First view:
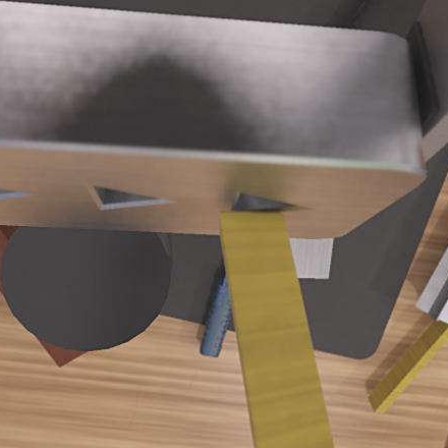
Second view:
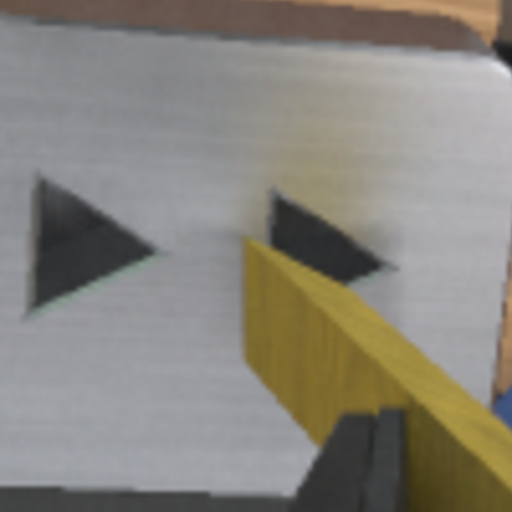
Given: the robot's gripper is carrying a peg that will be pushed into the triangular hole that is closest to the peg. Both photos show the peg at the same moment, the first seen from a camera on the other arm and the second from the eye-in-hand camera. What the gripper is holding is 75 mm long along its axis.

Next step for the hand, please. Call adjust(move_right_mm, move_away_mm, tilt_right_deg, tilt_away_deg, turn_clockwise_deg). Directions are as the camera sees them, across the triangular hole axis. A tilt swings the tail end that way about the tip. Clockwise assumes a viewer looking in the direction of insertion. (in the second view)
adjust(3.7, -1.7, -11, 0, 4)
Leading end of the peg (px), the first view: (240,217)
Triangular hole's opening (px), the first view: (260,206)
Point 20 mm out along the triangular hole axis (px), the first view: (259,334)
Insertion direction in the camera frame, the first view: [0.03, -0.93, 0.37]
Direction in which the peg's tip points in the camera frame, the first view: [-0.17, -0.90, 0.41]
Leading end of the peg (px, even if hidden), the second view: (278,293)
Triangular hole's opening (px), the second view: (309,263)
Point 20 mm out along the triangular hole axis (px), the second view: (329,332)
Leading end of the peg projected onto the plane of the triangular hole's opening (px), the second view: (277,289)
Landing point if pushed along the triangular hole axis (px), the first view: (240,209)
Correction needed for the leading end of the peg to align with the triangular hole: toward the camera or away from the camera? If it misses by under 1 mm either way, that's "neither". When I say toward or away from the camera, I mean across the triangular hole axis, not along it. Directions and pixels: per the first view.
Toward
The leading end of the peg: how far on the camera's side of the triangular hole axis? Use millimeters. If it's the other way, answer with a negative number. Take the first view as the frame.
-2.5
